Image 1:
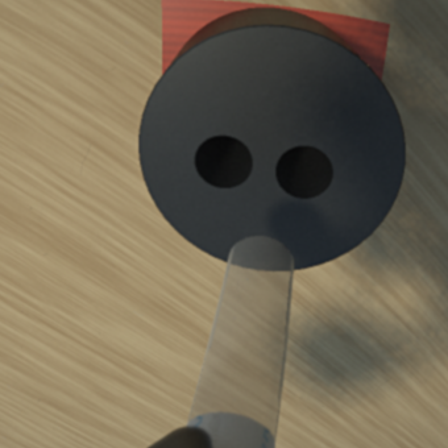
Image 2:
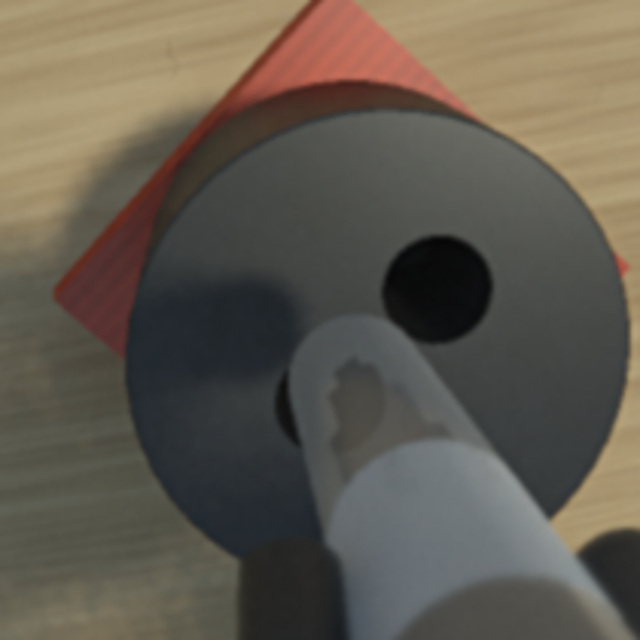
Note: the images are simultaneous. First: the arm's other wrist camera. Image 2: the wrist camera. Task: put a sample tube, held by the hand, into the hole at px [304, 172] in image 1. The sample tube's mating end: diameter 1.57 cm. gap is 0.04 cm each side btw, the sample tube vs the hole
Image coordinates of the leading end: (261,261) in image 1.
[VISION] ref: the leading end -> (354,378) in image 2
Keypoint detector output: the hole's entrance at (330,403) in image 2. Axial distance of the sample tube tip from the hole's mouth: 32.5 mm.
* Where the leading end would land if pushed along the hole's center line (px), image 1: (262,199)
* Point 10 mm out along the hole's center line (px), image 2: (336,427)
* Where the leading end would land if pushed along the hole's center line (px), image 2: (329,304)
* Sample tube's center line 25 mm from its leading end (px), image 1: (249,334)
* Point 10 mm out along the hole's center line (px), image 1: (307,187)
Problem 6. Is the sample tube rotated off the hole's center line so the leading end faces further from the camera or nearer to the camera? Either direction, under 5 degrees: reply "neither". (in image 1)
neither
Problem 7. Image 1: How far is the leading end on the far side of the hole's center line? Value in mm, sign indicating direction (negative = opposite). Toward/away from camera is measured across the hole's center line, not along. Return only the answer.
+8
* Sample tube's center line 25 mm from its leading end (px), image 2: (384,440)
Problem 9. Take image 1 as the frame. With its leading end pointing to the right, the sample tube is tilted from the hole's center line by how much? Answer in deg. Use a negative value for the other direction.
+4
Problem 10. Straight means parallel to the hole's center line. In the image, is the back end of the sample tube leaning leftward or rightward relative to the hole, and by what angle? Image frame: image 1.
Leftward, 4°
